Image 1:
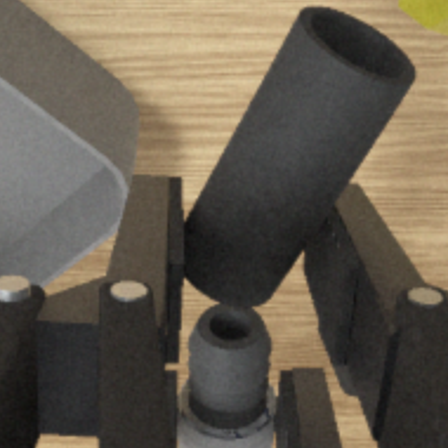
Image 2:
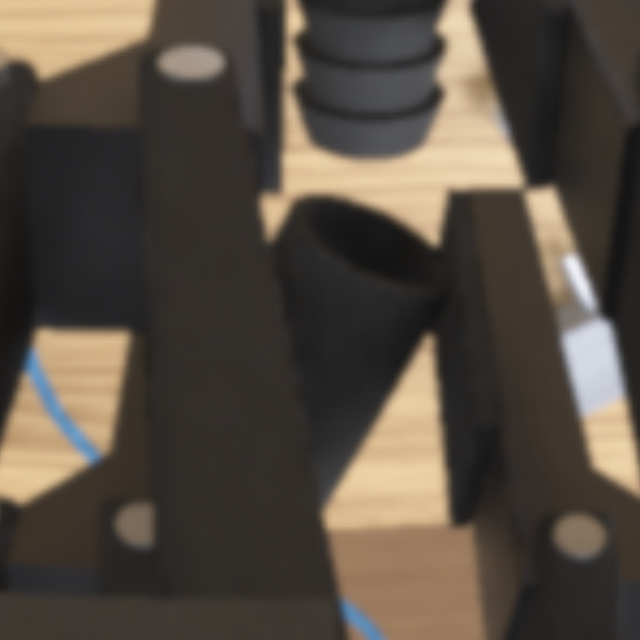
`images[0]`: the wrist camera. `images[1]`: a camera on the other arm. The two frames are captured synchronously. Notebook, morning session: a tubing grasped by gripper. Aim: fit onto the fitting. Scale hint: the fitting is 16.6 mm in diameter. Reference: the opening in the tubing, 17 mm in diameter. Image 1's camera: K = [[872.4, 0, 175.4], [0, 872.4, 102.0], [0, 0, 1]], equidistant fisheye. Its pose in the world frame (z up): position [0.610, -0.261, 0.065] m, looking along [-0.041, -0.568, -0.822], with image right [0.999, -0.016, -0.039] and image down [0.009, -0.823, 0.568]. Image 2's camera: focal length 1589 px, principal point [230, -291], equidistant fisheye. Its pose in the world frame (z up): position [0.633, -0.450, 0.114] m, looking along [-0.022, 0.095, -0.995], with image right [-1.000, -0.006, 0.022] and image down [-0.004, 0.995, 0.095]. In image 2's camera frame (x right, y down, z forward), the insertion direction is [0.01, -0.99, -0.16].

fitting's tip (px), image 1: [230, 325]
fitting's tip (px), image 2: [366, 135]
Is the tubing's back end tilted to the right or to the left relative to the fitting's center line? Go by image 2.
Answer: left
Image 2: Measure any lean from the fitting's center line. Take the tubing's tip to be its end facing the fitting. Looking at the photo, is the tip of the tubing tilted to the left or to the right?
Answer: To the right.
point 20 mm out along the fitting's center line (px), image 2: [359, 296]
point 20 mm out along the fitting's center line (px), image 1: [233, 246]
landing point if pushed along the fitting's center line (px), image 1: [222, 319]
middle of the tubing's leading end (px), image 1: [224, 266]
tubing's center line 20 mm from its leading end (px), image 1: [273, 186]
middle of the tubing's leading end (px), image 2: [374, 242]
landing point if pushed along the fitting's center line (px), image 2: [379, 129]
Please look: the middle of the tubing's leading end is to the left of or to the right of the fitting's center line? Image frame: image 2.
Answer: right
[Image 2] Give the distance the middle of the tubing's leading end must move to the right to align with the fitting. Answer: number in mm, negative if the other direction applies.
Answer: -1.3
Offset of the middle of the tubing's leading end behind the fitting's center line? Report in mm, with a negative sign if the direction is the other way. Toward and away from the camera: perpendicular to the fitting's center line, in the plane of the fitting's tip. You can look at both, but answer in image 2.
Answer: 1.8
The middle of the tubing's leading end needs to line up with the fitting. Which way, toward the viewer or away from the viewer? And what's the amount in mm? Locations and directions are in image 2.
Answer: 1.8 mm toward
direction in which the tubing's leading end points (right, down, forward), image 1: [-0.39, 0.78, 0.49]
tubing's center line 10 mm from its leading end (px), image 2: [335, 313]
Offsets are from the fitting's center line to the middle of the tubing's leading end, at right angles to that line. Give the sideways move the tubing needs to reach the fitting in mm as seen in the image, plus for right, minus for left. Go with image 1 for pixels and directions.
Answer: +1.6 mm
